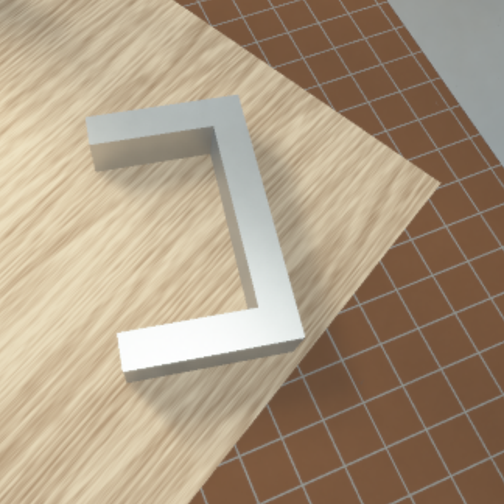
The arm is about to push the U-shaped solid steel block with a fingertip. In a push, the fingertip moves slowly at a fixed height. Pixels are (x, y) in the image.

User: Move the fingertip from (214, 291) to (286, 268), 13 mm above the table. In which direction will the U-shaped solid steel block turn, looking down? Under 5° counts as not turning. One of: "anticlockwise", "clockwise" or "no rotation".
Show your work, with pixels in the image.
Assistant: In the image, it goes mostly right.
The center of mass is at (209, 226).
The push's line passes below the center of mass.
Pushing right, below the center of mass, turns it counterclockwise.
Answer: anticlockwise
